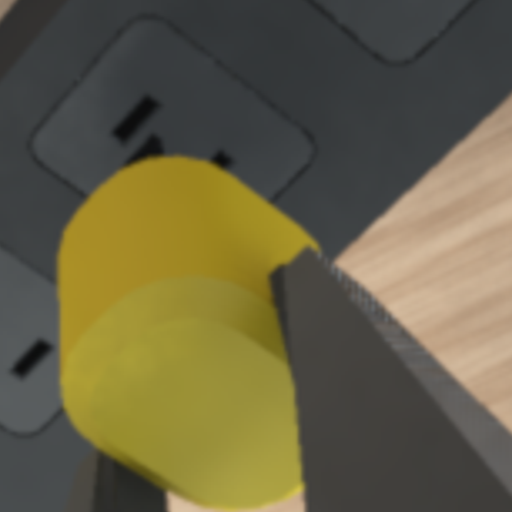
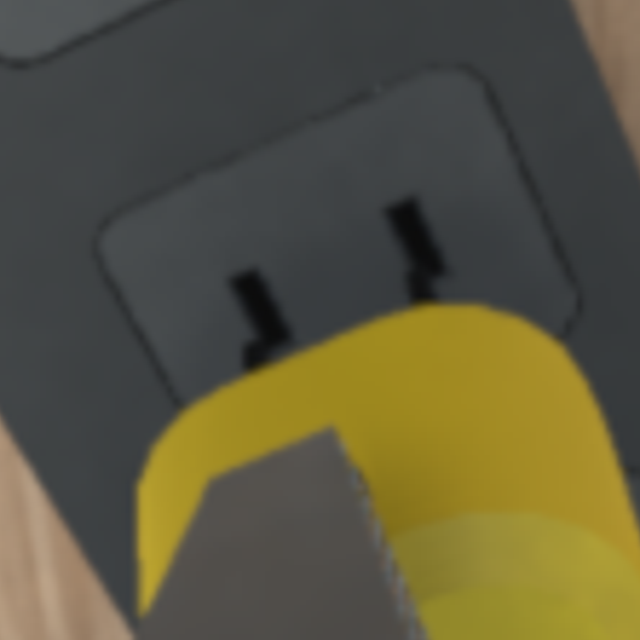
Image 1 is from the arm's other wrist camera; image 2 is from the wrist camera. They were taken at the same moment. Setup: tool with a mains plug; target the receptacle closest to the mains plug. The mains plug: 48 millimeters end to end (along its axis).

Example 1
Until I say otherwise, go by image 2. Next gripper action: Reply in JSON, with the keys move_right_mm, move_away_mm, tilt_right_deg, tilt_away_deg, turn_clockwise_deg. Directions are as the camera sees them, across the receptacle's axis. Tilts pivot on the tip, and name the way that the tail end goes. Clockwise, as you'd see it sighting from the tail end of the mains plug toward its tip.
{"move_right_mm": 0.1, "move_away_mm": -0.2, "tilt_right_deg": 0, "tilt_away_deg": 0, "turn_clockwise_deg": 0}
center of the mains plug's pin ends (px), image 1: (179, 181)
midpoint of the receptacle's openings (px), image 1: (172, 148)
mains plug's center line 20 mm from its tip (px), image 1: (192, 266)
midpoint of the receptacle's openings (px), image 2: (339, 278)
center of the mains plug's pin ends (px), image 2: (348, 337)
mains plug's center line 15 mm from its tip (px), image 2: (366, 444)
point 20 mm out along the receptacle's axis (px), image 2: (362, 412)
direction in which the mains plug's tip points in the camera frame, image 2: [0.00, -0.59, 0.81]
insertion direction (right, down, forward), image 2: [0.00, -0.59, 0.81]
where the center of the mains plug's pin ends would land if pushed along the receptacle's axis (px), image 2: (339, 280)
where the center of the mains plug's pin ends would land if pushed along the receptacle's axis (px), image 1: (173, 148)
